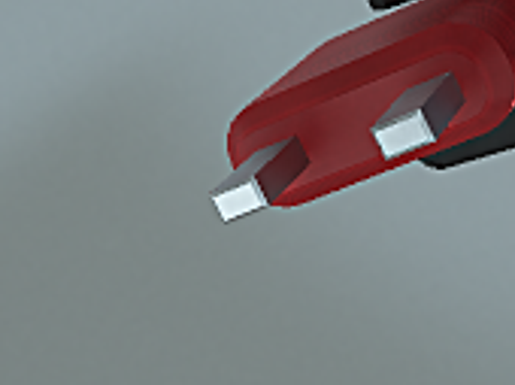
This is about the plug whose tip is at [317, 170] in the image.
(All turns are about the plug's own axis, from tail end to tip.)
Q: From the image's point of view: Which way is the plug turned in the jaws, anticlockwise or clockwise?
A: Anticlockwise
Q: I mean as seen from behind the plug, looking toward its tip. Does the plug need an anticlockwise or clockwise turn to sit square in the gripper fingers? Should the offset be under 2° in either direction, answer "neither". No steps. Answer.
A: Anticlockwise
